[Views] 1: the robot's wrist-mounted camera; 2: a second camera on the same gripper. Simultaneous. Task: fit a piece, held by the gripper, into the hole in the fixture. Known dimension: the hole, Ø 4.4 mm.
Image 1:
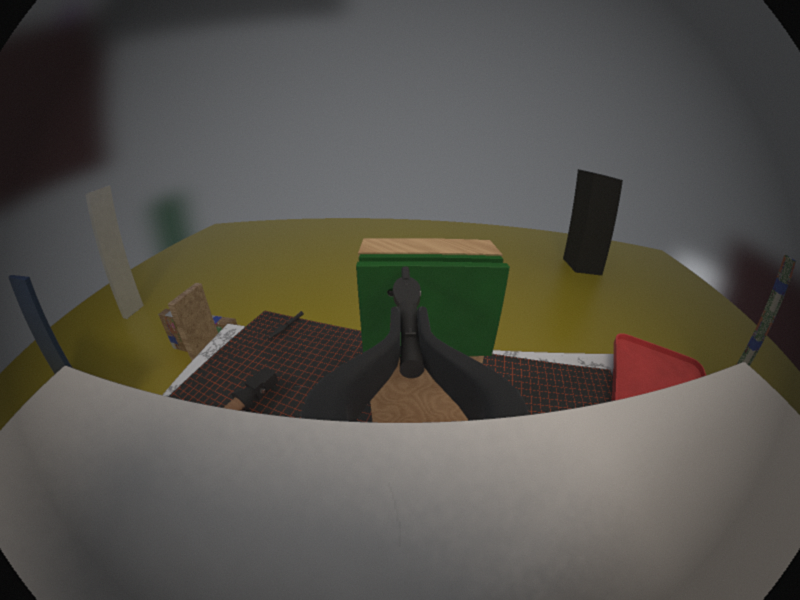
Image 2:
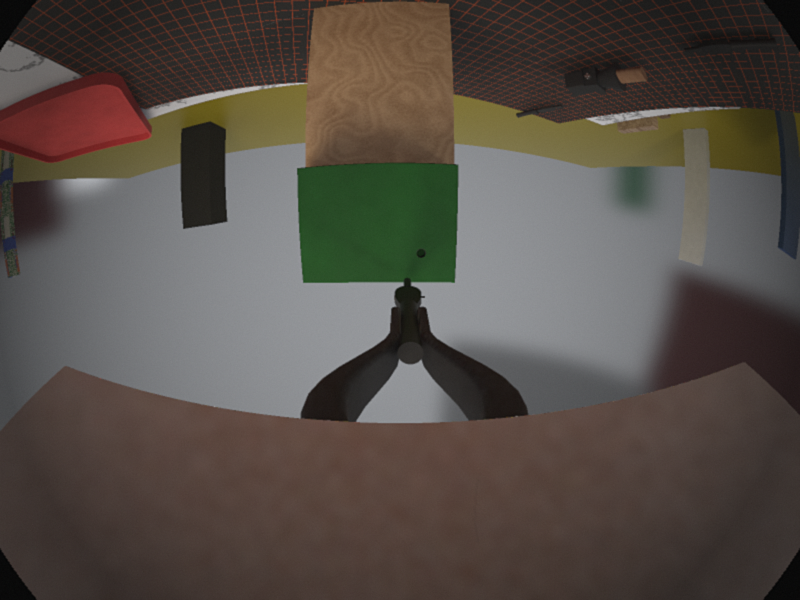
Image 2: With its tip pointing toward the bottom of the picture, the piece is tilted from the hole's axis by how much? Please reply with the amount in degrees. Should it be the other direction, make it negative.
-1
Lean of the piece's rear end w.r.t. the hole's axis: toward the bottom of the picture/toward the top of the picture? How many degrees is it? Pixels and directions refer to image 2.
1° down
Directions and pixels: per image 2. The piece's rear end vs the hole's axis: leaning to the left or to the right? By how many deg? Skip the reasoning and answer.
1° left
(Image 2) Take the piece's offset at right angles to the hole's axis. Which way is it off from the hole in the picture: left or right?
Left
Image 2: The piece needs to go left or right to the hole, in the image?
Right
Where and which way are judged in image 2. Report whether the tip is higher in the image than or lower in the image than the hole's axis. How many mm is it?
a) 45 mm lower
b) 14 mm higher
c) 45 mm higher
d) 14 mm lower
d
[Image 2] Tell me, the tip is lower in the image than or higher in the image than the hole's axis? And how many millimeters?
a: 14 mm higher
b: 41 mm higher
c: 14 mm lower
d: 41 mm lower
c
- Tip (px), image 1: [405, 269]
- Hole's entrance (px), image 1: [391, 292]
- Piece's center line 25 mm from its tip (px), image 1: [406, 293]
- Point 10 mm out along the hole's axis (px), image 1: [391, 302]
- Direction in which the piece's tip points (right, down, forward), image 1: [-0.01, -0.48, 0.88]
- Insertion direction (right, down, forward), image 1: [0.00, -0.49, 0.87]
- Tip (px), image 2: [407, 281]
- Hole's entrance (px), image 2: [421, 253]
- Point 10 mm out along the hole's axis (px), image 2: [422, 256]
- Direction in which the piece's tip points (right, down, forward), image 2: [0.01, -0.33, 0.94]
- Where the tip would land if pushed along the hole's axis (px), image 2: [407, 280]
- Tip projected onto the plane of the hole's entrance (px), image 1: [405, 267]
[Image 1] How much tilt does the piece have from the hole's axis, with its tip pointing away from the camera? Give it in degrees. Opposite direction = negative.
1
